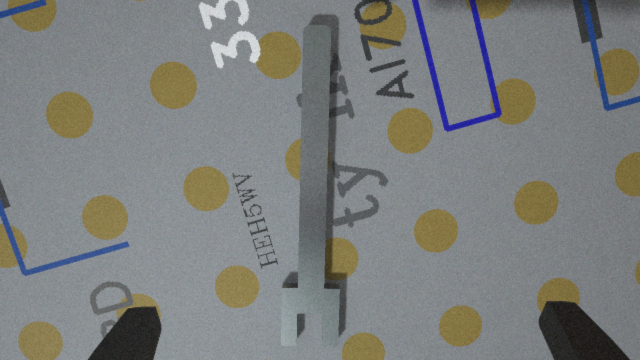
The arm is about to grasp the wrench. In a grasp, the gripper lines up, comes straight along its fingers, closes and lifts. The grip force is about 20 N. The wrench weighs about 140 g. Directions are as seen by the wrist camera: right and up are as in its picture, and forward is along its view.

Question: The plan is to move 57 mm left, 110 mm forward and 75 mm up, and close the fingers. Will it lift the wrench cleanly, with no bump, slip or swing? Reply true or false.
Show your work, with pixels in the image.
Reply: Open fingertips: (116, 92) and (316, 91)
Their height above the table: 7 mm
Way in: a finger hits the wrench at (325, 100).
Answer: false

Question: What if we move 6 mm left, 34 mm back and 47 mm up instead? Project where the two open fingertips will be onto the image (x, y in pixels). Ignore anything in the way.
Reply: (59, 102) and (596, 99)
